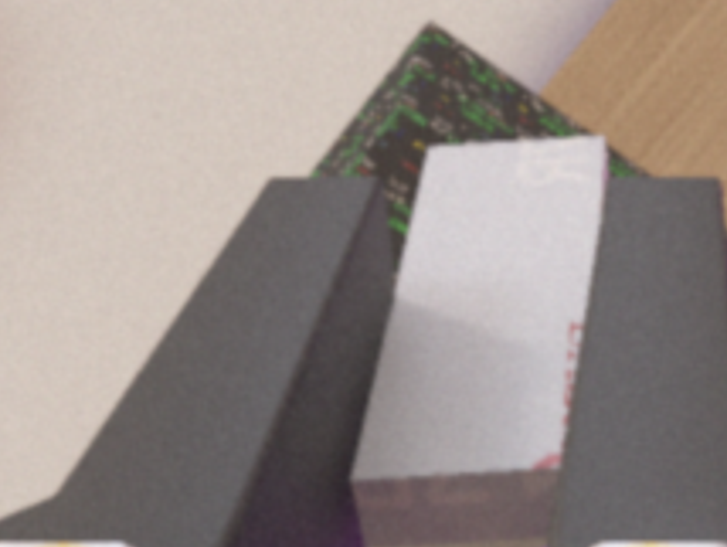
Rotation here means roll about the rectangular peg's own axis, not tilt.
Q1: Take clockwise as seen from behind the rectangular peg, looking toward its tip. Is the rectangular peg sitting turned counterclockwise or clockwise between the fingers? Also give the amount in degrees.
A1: Counterclockwise, 3 degrees
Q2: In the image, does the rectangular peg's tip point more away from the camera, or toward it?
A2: Away
